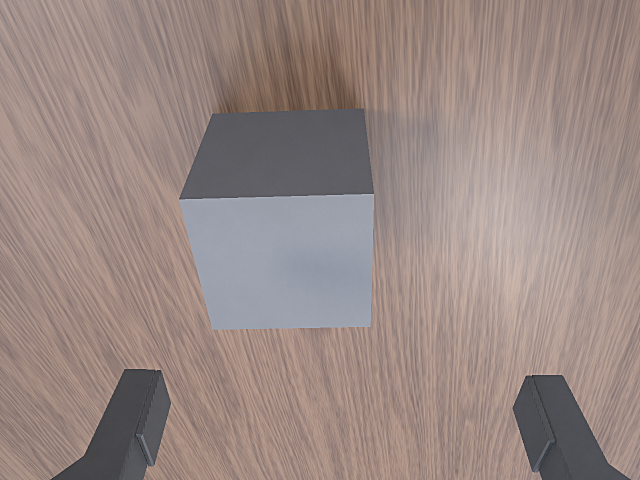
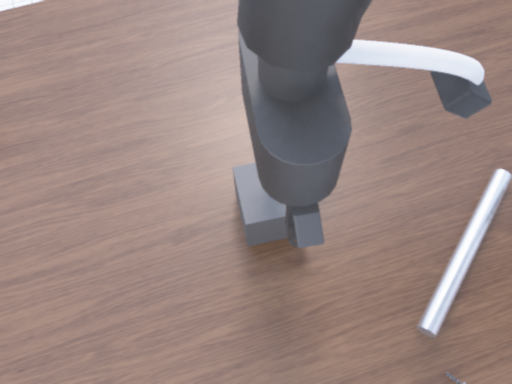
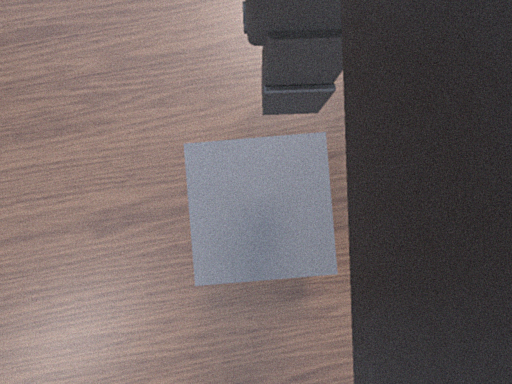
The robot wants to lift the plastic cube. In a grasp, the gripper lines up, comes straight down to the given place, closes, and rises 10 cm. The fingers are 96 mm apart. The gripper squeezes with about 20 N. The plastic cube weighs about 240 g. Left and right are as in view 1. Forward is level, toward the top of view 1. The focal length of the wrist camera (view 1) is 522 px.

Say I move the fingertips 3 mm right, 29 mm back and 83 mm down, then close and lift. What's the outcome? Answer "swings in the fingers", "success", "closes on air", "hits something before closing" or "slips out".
hits something before closing
